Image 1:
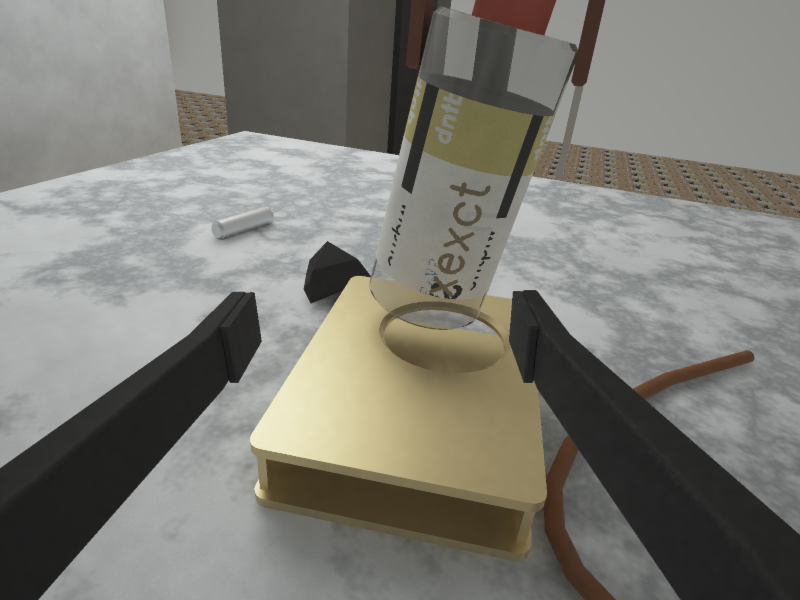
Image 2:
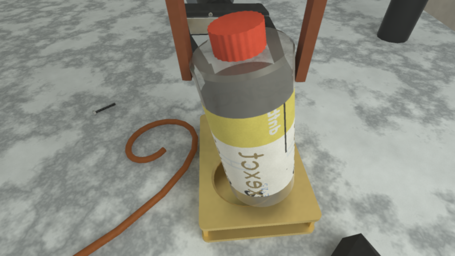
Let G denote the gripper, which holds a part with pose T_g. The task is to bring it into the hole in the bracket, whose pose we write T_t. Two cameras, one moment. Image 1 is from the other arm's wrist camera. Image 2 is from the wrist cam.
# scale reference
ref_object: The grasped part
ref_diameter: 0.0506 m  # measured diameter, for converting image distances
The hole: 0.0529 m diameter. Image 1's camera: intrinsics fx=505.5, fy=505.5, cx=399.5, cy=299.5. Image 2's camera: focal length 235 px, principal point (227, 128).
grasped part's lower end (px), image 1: (423, 298)
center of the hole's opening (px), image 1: (444, 333)
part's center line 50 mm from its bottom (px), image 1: (456, 193)
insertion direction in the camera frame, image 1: [-0.07, 0.87, 0.48]
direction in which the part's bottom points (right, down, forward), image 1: [-0.23, 0.83, 0.51]
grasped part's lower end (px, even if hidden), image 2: (261, 178)
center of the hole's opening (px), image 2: (244, 175)
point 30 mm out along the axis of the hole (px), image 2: (245, 153)
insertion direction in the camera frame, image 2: [0.02, 0.71, 0.70]
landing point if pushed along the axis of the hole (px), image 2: (260, 185)
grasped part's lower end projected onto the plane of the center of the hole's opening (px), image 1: (421, 317)
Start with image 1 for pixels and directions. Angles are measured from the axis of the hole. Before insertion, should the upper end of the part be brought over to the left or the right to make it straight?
left
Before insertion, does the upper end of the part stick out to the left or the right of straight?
right
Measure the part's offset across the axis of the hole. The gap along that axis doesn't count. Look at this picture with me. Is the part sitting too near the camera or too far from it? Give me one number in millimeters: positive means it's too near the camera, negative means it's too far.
-11.0 mm
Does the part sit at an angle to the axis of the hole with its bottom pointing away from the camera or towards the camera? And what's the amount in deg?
away, 2 deg
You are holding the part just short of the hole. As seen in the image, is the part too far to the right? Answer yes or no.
No
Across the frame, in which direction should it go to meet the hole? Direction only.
right
